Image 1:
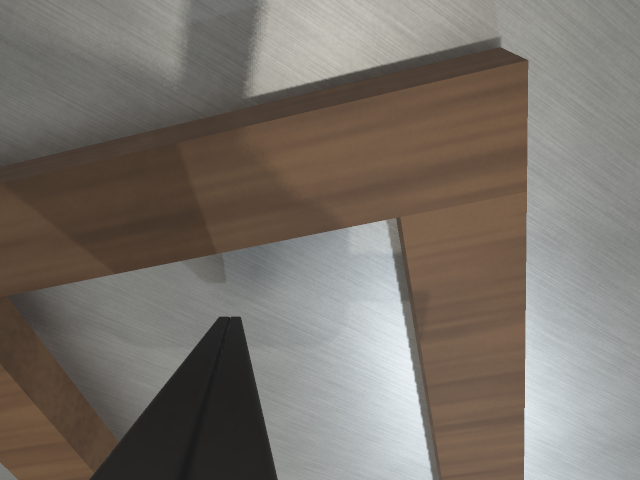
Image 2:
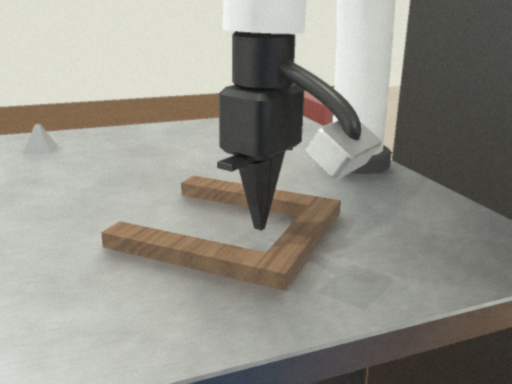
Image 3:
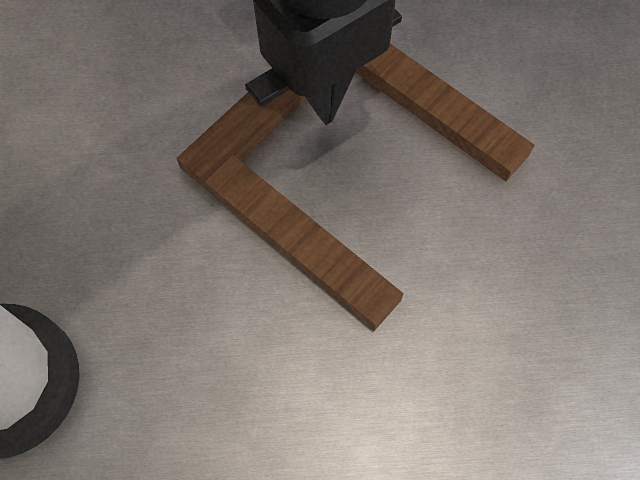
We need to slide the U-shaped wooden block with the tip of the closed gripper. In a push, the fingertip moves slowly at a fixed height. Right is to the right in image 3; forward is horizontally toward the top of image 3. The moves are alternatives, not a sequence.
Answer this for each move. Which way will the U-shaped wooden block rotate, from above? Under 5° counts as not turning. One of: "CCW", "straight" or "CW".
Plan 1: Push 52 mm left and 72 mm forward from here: straight
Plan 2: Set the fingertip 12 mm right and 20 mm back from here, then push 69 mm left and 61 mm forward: straight
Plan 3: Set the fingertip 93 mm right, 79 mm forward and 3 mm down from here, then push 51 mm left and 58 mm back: straight
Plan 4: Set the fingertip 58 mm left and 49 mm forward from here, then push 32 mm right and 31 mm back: straight
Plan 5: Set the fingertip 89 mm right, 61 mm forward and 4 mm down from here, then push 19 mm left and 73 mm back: CW
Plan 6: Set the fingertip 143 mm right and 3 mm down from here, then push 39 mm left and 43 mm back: CW
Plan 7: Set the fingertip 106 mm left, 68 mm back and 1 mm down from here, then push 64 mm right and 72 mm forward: CW
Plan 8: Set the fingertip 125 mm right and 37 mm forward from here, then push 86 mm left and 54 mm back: CW
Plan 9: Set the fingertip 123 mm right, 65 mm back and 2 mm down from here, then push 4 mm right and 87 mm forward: CCW
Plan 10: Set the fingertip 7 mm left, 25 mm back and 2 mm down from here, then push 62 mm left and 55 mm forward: CW
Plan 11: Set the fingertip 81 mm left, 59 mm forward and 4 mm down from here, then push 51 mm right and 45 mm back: straight
